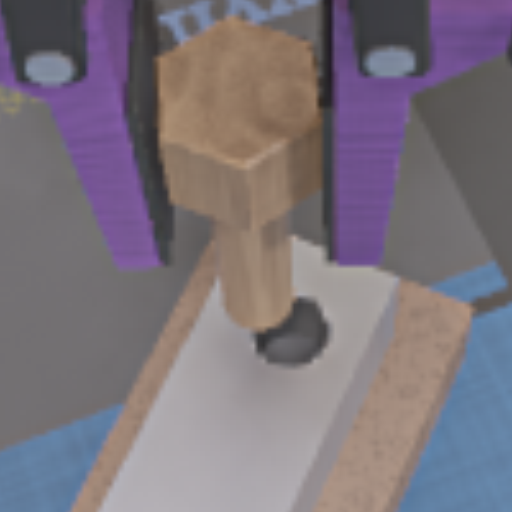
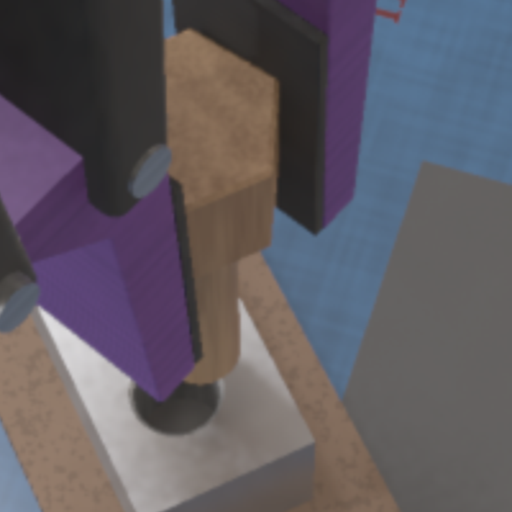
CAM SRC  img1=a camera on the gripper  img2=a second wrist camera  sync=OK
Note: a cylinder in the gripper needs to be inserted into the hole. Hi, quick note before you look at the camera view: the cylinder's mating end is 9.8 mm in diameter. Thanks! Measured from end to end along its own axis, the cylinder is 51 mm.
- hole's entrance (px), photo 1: (289,329)
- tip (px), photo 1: (258,298)
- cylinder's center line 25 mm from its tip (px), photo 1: (249,207)
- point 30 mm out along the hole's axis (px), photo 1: (282,230)
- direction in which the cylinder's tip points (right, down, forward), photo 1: [0.02, 0.38, 0.93]
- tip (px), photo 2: (201,347)
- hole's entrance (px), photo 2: (176,391)
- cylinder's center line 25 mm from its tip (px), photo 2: (192,251)
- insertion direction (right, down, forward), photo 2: [0.02, 0.35, 0.94]
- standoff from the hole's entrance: 8 mm
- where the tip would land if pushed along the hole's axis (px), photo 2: (204,374)
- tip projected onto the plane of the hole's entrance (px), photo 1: (261,322)
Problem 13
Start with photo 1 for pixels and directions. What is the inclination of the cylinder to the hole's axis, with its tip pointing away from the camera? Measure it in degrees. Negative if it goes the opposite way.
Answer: -1.0
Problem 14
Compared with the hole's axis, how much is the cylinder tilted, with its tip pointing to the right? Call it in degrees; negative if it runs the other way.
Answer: -0.3
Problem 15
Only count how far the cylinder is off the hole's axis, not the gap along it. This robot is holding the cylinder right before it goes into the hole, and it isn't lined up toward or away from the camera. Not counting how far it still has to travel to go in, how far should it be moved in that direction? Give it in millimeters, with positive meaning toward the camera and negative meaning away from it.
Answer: +2 mm
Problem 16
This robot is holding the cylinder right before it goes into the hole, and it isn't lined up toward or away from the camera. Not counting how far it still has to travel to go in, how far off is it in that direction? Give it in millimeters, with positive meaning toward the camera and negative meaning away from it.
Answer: -2 mm
